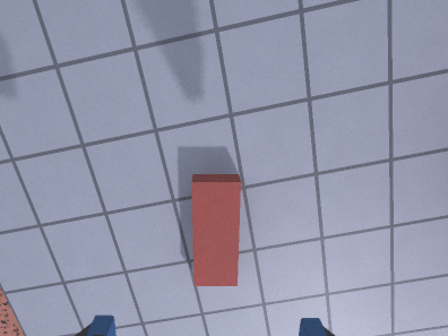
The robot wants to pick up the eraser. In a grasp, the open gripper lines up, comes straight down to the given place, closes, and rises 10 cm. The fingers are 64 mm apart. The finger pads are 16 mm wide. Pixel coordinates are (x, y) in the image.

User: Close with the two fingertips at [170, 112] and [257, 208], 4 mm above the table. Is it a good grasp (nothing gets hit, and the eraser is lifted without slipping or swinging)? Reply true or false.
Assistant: false
